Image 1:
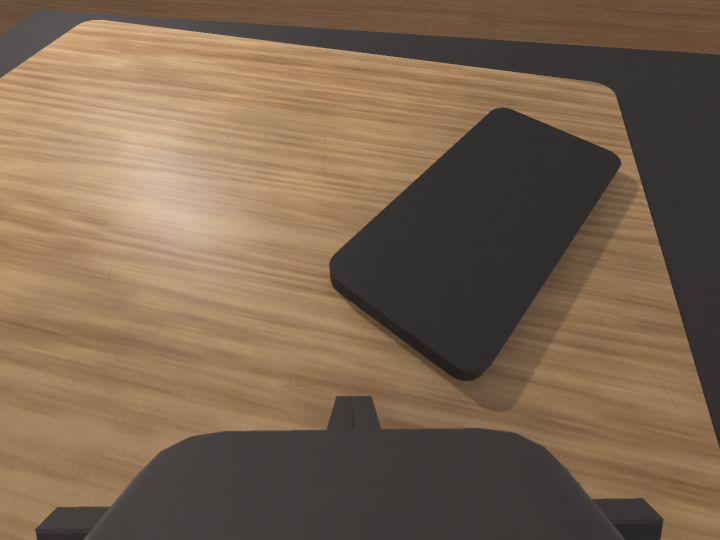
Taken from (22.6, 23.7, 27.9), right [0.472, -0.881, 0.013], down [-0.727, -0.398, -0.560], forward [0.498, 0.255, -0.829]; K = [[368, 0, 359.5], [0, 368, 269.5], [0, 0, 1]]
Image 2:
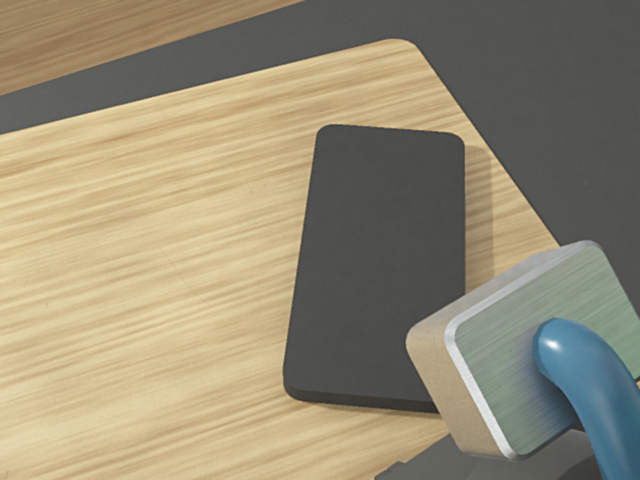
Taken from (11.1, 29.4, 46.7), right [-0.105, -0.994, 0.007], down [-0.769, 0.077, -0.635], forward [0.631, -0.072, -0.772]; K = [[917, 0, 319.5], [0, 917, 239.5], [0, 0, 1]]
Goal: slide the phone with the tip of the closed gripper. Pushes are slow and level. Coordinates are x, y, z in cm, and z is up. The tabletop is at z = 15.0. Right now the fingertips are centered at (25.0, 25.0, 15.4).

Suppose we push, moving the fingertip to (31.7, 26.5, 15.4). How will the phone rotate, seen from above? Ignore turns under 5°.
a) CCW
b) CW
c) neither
b

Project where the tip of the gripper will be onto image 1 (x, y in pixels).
(400, 249)

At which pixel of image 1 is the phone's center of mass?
(488, 212)

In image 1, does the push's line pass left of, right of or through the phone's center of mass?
Left of it

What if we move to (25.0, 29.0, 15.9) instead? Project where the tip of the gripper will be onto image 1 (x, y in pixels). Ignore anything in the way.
(250, 352)

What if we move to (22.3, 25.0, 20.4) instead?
(277, 492)

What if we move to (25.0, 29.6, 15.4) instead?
(239, 349)
